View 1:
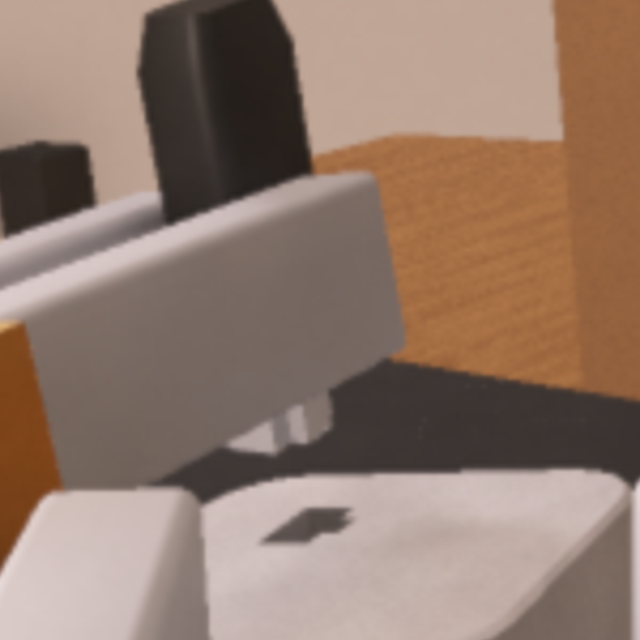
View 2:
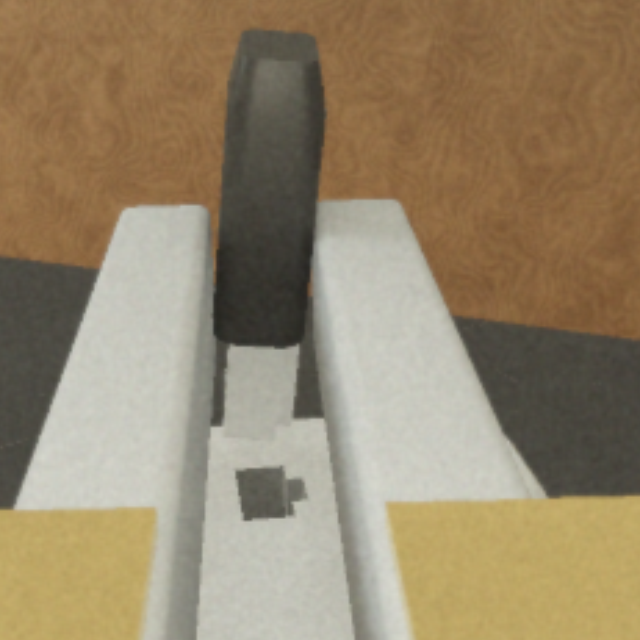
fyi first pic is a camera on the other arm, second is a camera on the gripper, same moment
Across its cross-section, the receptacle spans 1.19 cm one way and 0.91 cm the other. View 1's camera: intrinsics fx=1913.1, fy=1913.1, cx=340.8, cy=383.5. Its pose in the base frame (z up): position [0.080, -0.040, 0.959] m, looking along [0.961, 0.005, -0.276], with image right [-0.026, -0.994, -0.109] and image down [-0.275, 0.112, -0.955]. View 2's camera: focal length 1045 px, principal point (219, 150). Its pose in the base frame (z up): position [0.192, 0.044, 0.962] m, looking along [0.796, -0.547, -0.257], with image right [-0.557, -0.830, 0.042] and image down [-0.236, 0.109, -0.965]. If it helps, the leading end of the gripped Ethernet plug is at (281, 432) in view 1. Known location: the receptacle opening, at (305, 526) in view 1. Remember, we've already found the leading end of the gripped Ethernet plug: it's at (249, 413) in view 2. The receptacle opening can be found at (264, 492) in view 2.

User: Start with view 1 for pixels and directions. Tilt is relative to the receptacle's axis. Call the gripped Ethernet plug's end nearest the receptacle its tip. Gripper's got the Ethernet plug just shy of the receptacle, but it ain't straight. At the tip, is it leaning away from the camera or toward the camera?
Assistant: Away

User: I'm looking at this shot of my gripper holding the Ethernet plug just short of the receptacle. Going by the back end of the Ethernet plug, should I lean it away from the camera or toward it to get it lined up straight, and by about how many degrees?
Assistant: Away from the camera, 8°

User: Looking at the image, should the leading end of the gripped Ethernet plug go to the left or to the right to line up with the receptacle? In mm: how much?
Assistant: 0.6 mm right

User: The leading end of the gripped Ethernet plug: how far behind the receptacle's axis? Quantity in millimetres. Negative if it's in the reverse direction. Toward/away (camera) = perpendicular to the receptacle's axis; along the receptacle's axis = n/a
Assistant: 1.8

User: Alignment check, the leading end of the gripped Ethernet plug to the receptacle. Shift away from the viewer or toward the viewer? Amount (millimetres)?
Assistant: 1.8 mm toward
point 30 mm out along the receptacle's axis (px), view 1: (255, 276)
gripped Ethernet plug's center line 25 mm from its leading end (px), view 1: (245, 227)
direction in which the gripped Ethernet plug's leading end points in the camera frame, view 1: [0.15, 0.92, 0.36]
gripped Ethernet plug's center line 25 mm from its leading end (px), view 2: (263, 243)
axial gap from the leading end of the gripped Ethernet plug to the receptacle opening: 11.1 mm
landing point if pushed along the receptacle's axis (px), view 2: (251, 487)
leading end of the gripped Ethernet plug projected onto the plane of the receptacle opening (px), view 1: (299, 522)
